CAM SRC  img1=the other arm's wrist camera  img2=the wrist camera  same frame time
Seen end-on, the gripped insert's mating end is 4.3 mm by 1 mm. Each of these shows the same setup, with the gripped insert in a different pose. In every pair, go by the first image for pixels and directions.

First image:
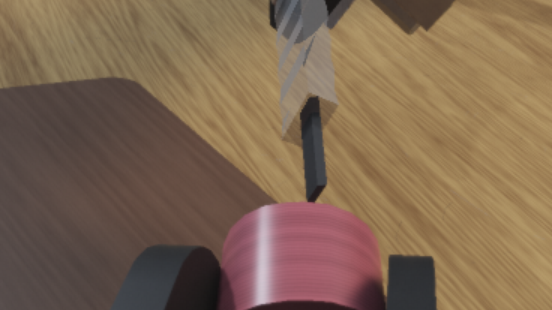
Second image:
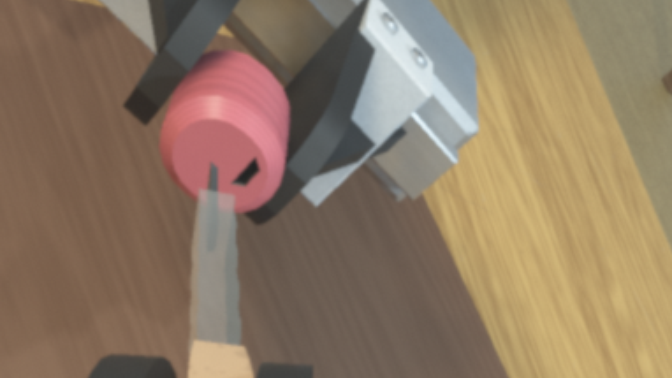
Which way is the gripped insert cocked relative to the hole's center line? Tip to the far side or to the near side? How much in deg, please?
Far side, 8 degrees

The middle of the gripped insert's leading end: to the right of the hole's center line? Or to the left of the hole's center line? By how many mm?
Right, 5.1 mm

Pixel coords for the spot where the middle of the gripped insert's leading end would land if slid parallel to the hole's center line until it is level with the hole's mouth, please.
[316, 234]

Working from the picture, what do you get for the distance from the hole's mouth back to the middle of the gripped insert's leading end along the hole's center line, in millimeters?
7.1 mm

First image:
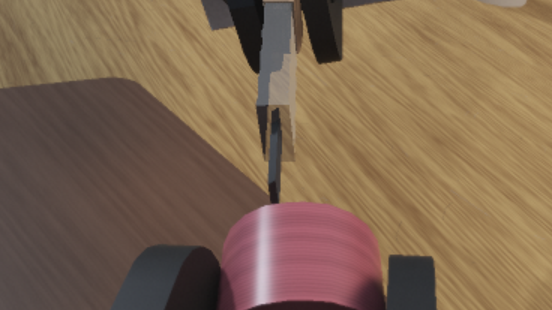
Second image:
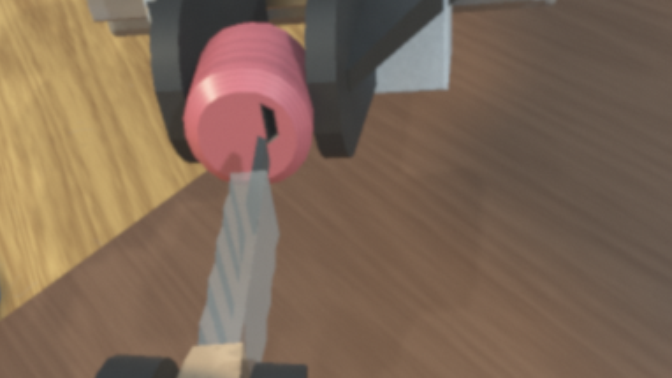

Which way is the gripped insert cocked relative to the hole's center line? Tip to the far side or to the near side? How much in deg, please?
0 degrees

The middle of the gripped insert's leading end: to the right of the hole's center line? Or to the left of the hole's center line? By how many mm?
Right, 0.1 mm

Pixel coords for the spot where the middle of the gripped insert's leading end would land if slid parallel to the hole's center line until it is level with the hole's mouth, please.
[271, 235]

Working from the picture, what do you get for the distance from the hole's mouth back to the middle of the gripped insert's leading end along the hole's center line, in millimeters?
7.3 mm

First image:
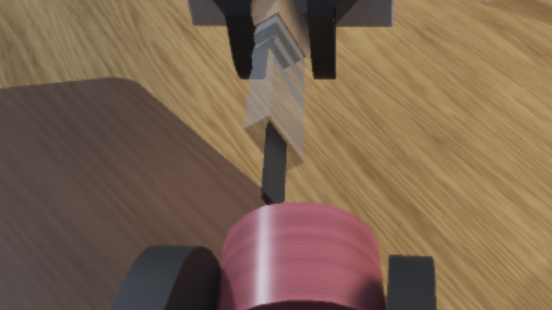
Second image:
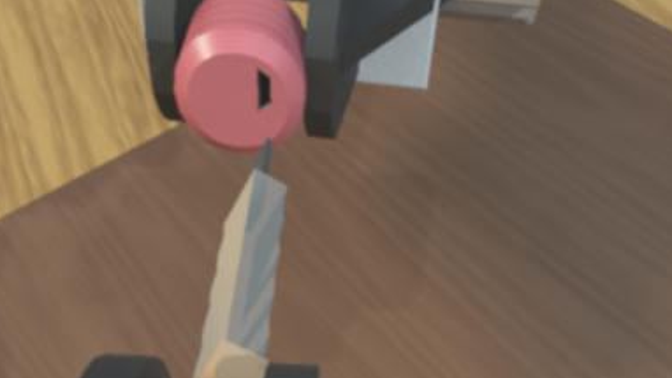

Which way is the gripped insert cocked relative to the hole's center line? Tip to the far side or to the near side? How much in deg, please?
0 degrees

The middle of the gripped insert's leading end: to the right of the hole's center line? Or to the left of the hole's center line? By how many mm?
Left, 0.2 mm

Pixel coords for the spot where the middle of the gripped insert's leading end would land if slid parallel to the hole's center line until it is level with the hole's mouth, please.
[268, 256]

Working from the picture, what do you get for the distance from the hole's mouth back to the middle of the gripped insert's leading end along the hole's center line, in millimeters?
9.5 mm
